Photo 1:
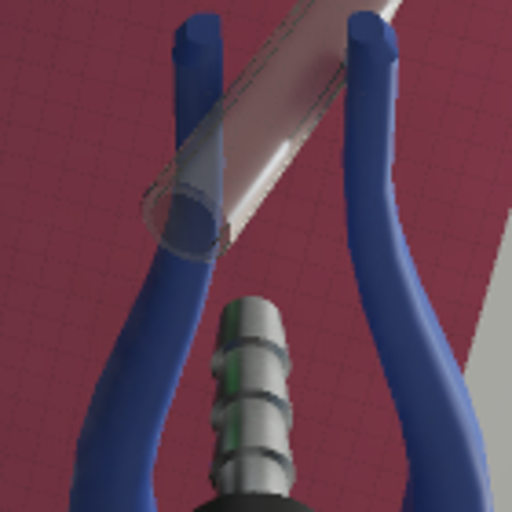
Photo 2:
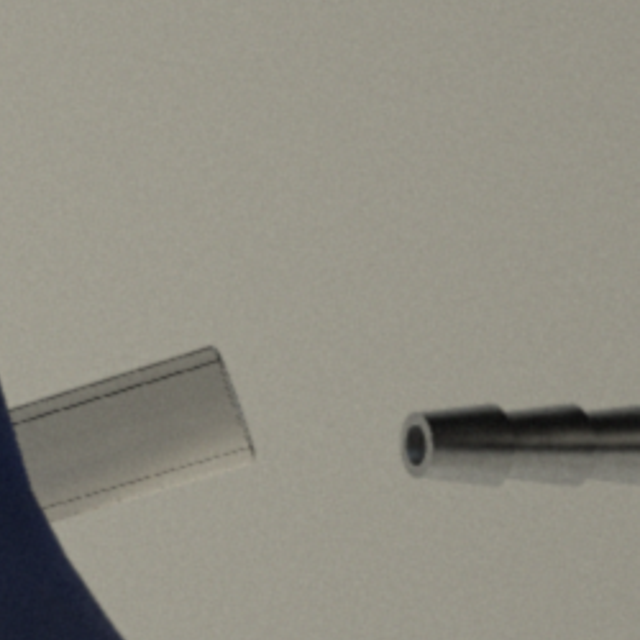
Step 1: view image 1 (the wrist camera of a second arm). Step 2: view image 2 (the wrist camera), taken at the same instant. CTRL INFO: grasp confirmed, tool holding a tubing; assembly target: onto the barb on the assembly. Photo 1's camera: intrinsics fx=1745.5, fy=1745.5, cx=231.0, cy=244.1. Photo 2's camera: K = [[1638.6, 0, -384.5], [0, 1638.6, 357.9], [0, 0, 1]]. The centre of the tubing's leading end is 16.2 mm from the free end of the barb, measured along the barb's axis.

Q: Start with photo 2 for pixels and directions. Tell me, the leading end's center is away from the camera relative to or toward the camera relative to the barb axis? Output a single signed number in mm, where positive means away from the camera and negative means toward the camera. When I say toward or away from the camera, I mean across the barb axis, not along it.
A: -6
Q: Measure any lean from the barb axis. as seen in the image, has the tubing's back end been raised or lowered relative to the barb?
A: it's been lowered.
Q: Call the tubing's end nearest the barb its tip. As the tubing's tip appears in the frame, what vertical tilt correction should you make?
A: Tip tilted down
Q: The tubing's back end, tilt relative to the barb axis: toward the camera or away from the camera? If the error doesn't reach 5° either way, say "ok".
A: Away
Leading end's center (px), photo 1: [184, 223]
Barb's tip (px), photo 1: [249, 319]
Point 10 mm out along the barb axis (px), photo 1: [249, 246]
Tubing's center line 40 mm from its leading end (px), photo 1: [344, 12]
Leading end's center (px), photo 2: [235, 403]
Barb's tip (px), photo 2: [415, 445]
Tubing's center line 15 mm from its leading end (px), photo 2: [41, 462]
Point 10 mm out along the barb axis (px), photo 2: [288, 445]
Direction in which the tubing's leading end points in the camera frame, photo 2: [0.91, -0.32, -0.28]
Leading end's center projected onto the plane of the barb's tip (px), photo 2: [450, 403]
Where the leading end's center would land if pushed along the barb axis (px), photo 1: [180, 338]
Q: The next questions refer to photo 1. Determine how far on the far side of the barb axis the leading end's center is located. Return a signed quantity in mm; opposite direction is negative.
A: 2
